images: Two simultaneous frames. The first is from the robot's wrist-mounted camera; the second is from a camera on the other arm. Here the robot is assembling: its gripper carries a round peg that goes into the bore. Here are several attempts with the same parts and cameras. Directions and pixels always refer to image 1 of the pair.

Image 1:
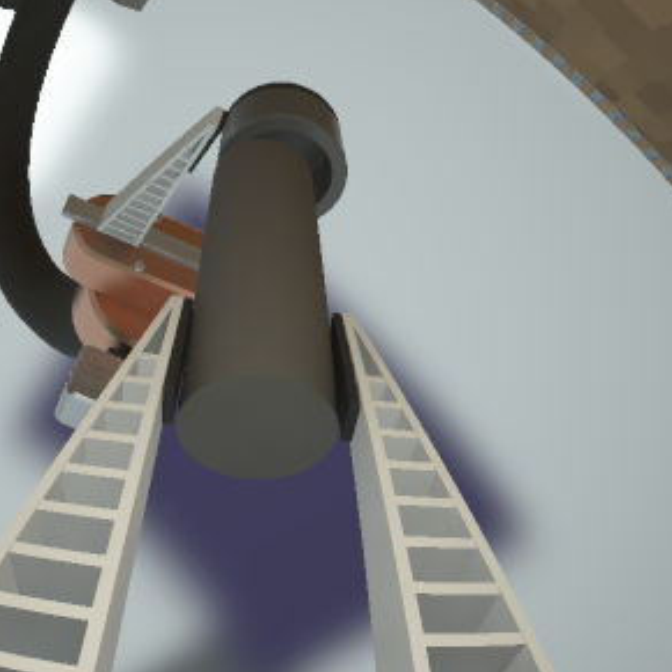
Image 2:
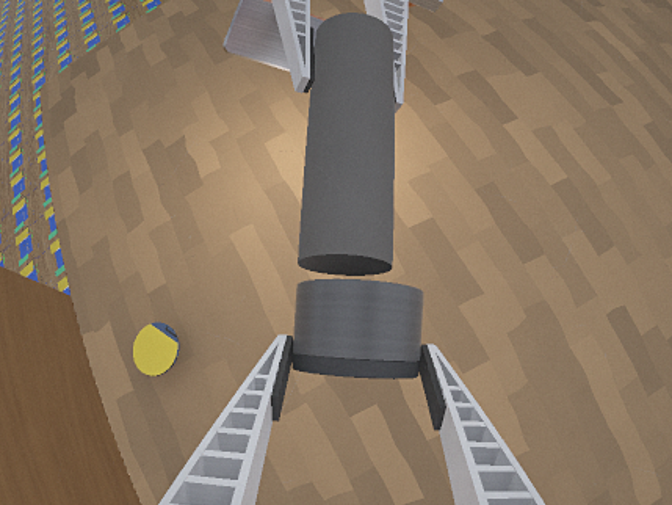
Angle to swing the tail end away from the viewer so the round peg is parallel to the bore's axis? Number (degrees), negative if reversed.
3
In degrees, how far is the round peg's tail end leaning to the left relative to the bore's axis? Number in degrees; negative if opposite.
-1
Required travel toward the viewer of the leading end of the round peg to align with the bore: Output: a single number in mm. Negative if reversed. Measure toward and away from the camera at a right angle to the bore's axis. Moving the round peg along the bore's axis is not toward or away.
-0.4
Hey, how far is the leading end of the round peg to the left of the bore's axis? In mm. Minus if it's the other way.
5.6
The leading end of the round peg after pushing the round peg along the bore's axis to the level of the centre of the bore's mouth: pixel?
[263, 173]

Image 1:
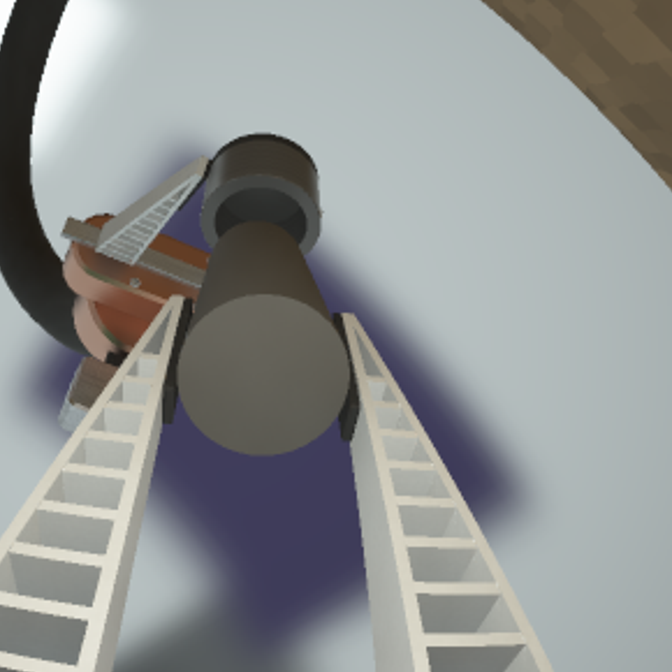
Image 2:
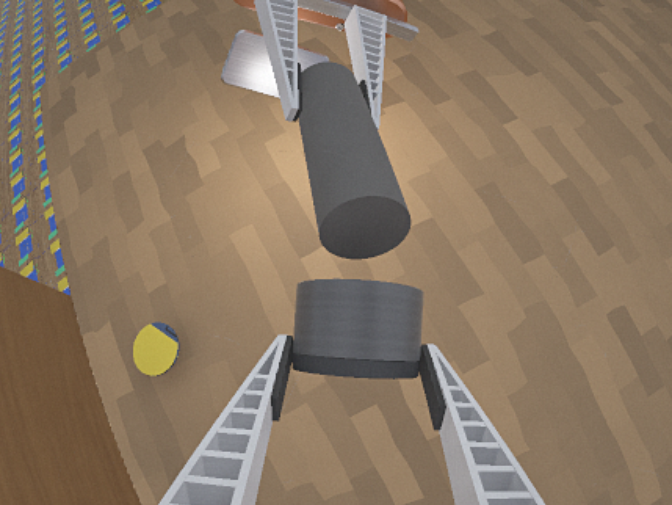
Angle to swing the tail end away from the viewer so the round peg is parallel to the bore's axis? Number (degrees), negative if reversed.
31
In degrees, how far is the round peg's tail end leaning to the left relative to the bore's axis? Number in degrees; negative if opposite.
-1
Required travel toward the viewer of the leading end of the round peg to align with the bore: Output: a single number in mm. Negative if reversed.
2.4
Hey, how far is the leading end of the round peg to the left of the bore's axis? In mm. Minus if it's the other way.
0.5
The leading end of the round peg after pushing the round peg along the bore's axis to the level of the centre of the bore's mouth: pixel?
[258, 230]

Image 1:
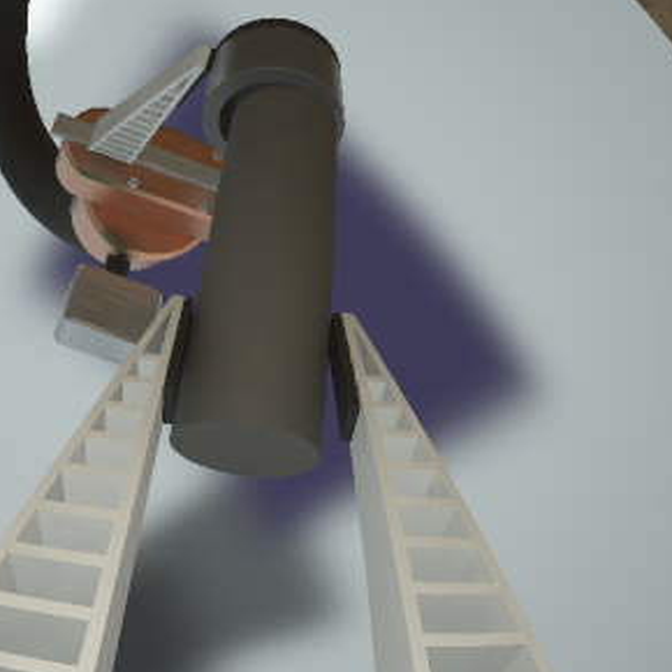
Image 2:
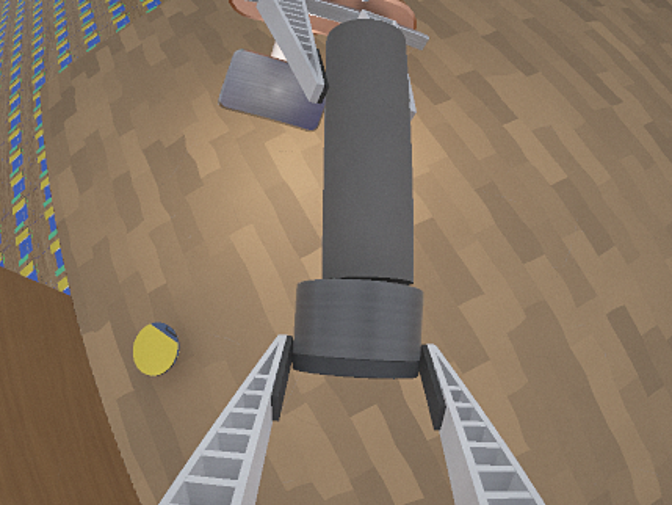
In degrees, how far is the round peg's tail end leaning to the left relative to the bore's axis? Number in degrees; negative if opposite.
3
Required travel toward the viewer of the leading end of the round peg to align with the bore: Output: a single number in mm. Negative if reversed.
-0.9
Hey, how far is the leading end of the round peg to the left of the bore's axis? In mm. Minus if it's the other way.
-3.1
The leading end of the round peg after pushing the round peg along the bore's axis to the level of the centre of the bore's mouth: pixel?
[284, 123]

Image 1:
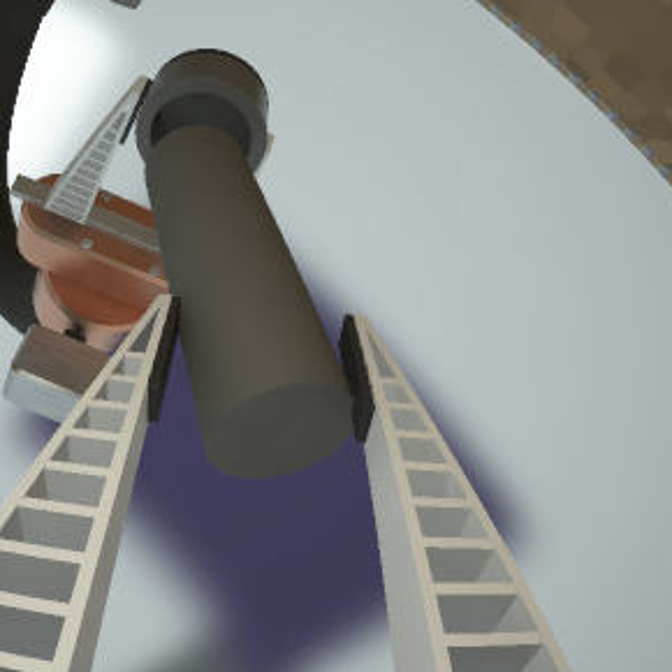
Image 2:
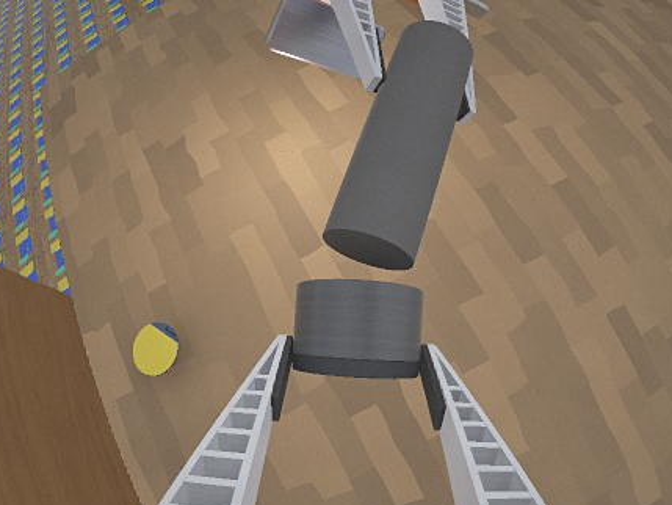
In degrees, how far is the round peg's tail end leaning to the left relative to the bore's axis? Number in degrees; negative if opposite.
-16
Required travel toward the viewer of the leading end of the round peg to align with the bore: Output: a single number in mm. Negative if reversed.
4.5
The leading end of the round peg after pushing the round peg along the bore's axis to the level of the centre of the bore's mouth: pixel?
[198, 151]

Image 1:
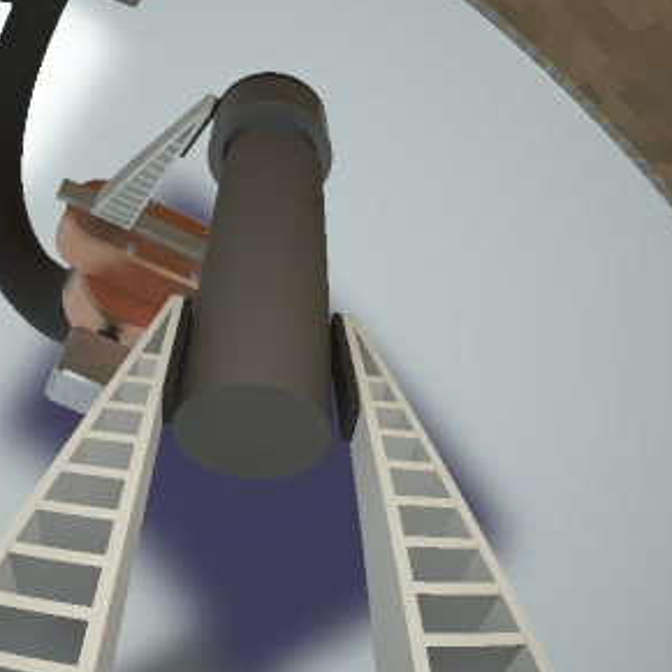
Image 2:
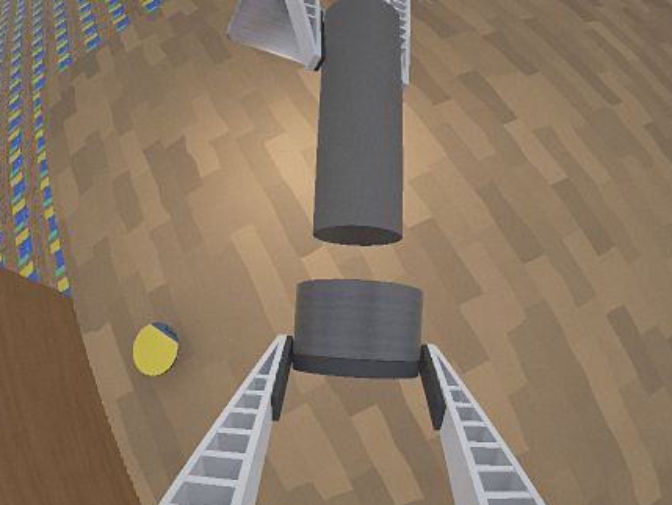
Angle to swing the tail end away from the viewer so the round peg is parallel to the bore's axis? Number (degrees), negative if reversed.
0
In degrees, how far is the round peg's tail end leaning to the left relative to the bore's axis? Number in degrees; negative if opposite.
1
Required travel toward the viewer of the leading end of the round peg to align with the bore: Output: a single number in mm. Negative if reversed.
-4.7
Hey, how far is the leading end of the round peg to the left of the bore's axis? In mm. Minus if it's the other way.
-0.8
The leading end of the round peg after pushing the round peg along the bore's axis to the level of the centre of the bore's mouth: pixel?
[272, 146]

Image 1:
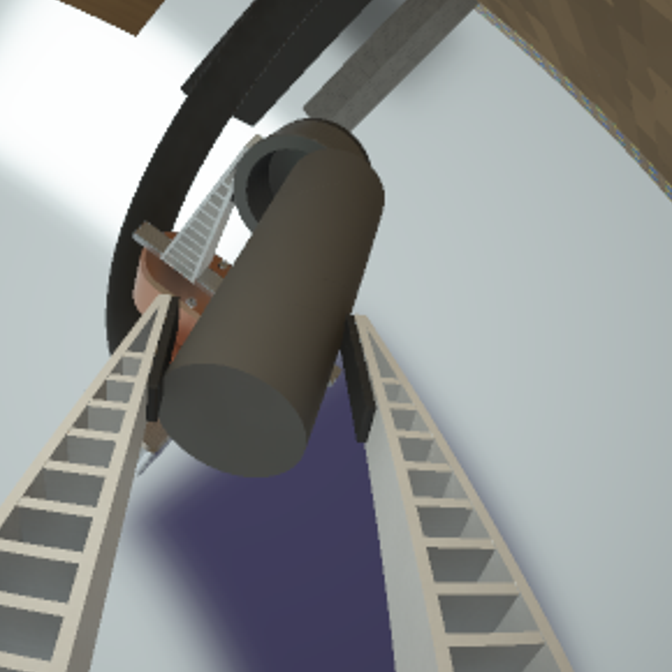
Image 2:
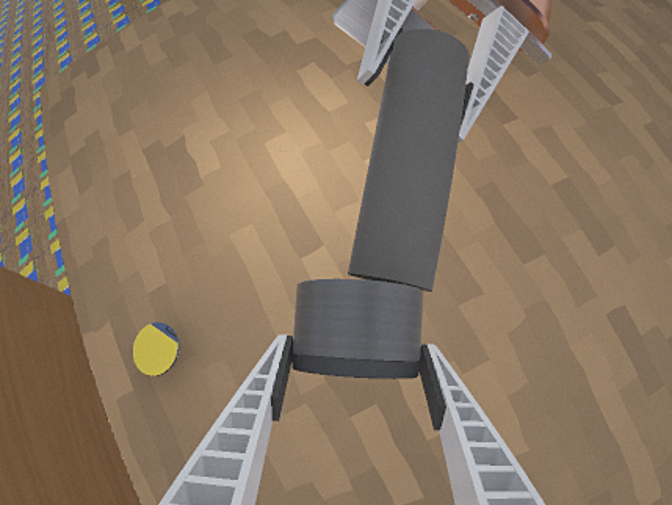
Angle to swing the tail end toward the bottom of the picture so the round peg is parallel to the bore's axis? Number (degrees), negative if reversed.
-8
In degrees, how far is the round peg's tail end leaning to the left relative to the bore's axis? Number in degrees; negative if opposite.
-4
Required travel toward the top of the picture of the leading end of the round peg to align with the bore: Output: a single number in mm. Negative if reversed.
-4.5
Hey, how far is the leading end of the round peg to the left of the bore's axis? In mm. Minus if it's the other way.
-14.4
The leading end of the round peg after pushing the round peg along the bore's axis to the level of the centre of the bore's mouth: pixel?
[338, 191]
